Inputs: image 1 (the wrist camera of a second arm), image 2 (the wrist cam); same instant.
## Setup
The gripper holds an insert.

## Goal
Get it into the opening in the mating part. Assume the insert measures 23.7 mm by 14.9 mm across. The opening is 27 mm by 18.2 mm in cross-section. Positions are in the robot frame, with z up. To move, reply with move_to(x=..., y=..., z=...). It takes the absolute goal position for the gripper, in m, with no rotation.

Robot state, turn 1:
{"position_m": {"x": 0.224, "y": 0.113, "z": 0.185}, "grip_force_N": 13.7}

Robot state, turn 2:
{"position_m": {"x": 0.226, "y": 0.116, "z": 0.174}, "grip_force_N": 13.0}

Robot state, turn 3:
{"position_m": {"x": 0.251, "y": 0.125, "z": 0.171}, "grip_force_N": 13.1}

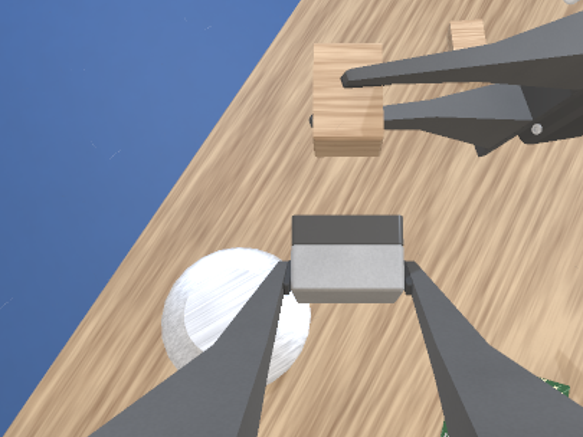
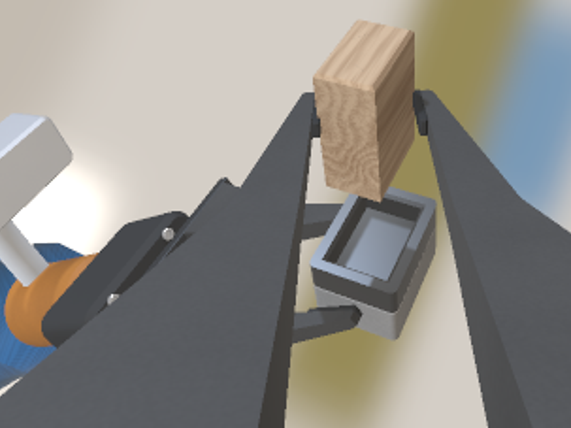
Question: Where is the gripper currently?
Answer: {"x": 0.251, "y": 0.125, "z": 0.171}

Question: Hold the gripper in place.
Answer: move_to(x=0.251, y=0.125, z=0.171)
